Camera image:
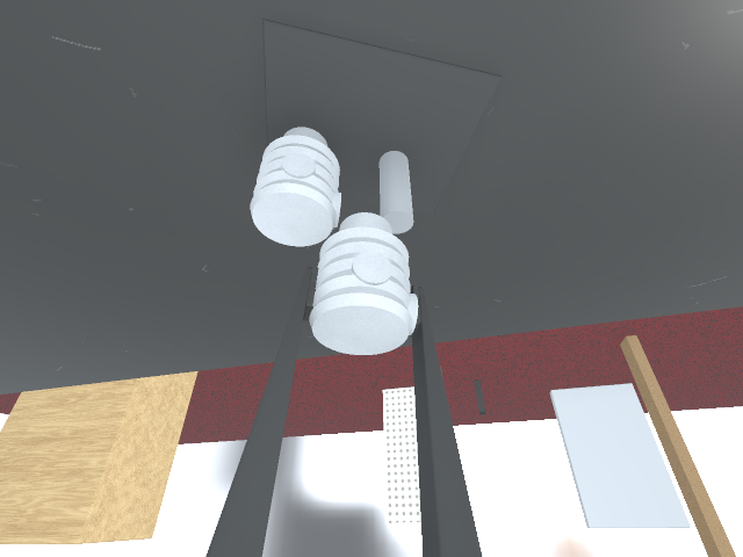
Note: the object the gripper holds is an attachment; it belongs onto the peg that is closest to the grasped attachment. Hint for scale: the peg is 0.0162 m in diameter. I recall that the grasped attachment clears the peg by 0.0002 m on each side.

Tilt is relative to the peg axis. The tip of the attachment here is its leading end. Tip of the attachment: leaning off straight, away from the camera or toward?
Away

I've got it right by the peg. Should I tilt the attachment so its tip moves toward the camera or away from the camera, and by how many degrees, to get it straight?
Tip toward the camera, 6°

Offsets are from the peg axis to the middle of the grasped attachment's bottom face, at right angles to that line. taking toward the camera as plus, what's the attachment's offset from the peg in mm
+5 mm

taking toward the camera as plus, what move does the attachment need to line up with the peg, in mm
-5 mm

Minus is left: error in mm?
-15 mm

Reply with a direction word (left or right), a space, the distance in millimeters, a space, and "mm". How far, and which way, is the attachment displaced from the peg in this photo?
left 15 mm
